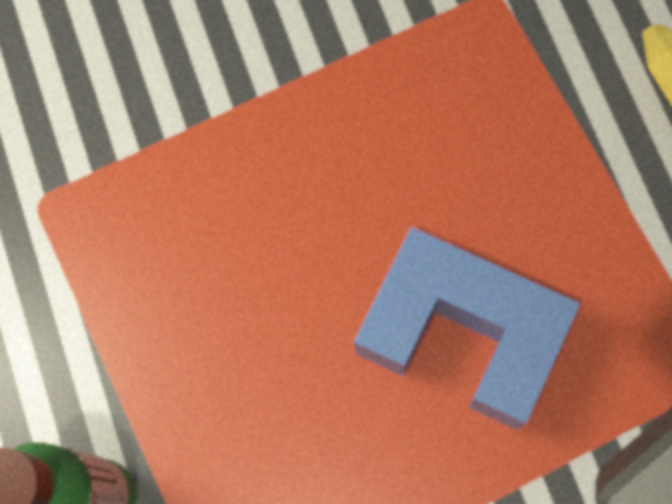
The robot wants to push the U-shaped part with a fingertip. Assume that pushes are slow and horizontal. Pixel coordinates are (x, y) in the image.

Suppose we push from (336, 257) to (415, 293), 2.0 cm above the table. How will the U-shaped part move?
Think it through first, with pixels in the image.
In the image, it goes mostly right.
The center of mass is at (468, 322).
The push's line passes through the center of mass.
Pushing right, through the center of mass, slides it with almost no turn.
Answer: It slides along with almost no turn.
